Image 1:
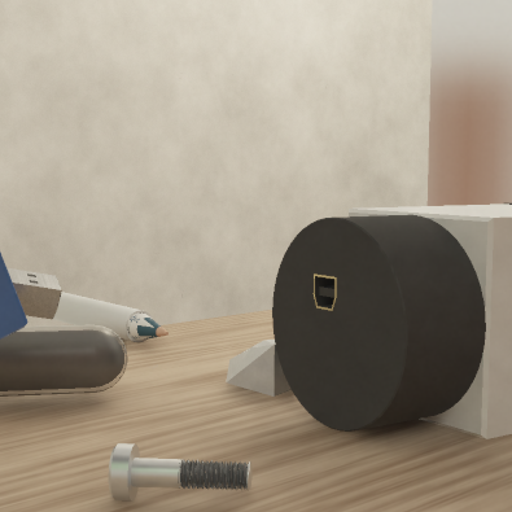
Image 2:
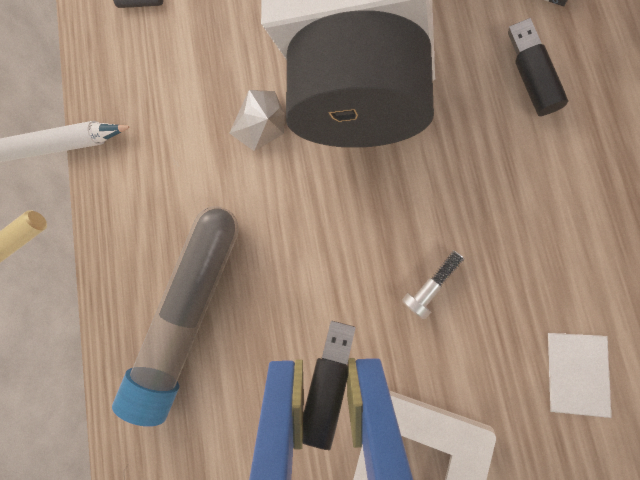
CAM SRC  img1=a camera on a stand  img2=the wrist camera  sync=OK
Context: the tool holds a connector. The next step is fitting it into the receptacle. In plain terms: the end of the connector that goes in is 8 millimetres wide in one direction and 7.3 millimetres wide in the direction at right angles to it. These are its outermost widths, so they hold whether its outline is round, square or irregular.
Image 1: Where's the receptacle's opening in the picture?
(324,292)
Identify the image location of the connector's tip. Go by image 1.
(55,298)
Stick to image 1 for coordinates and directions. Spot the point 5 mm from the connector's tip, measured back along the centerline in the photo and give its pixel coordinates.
(32,295)
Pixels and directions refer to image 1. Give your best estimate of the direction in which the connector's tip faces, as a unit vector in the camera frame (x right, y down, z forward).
[0.90, 0.16, 0.41]
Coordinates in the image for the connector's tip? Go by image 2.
(342,324)
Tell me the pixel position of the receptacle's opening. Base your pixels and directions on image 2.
(344,115)
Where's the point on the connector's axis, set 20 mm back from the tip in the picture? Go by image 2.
(327,387)
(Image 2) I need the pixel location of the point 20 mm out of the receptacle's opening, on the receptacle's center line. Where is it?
(344,170)
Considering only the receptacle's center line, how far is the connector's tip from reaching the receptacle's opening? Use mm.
72.3 mm
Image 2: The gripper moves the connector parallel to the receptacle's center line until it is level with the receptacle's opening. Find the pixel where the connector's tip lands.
(341,111)
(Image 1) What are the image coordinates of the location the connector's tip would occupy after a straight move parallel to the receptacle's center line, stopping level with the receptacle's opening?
(324,278)
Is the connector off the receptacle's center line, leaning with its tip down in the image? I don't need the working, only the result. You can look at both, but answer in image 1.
Yes
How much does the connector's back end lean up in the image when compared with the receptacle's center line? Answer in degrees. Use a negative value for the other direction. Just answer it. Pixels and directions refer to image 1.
13
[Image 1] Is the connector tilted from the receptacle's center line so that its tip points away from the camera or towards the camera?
Towards
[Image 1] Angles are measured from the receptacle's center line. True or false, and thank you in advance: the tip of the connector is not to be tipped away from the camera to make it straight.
False
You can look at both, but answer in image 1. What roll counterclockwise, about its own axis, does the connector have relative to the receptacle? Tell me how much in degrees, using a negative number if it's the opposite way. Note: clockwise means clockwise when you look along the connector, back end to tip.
-17
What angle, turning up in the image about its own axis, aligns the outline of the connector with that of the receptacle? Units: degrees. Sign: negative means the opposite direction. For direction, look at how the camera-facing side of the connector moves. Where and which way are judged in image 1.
17
